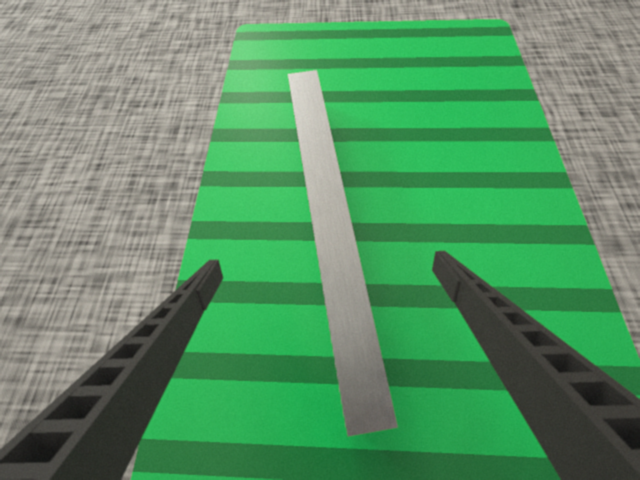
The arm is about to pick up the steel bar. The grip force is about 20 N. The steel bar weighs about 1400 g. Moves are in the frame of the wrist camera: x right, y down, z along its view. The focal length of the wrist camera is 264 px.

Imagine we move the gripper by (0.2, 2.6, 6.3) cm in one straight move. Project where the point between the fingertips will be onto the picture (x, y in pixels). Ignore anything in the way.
(327, 292)

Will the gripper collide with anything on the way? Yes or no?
Yes

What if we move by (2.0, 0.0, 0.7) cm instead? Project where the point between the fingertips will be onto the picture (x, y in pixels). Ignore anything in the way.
(364, 263)

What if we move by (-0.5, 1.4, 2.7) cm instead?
(316, 284)

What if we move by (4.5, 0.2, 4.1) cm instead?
(395, 261)

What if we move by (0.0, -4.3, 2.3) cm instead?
(325, 186)

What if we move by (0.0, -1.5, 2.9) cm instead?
(325, 235)

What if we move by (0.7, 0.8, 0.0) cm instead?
(340, 281)

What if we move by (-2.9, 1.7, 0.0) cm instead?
(267, 299)
